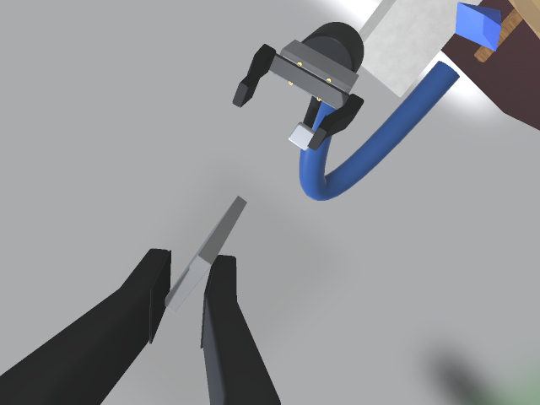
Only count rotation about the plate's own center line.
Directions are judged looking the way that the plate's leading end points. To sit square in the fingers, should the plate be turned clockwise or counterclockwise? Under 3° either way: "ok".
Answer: Counterclockwise
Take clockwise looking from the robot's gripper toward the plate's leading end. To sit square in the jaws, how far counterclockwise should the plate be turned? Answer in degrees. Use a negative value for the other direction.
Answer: 30.0
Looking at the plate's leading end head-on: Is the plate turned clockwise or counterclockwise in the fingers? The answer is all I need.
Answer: Counterclockwise
